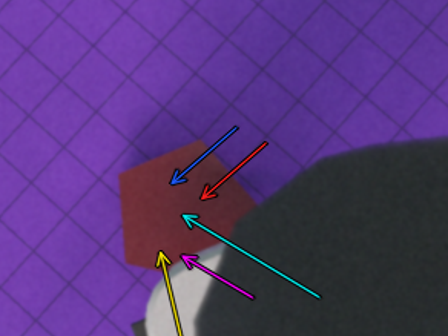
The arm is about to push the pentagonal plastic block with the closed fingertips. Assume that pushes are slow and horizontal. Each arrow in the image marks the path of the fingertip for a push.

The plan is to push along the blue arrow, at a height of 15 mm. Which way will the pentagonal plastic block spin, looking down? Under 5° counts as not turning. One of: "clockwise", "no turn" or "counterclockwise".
counterclockwise
